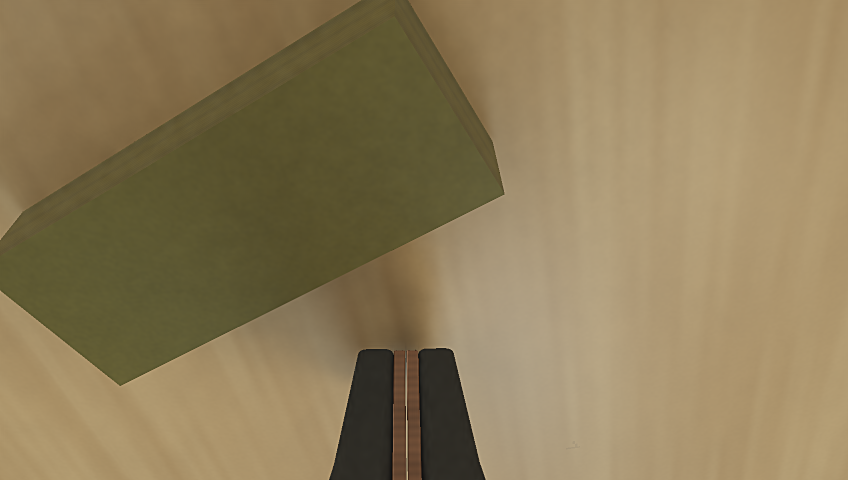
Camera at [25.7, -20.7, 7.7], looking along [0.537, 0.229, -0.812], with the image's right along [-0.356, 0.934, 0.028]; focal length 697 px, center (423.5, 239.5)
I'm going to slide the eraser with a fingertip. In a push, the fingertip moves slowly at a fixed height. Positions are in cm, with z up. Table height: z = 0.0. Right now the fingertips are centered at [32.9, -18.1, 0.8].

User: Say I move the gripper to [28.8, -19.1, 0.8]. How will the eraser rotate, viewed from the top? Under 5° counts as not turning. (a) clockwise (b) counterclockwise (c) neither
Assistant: b

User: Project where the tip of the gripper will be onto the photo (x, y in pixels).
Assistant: [442, 127]

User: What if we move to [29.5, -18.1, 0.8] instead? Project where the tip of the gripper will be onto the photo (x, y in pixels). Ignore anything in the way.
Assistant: [506, 205]
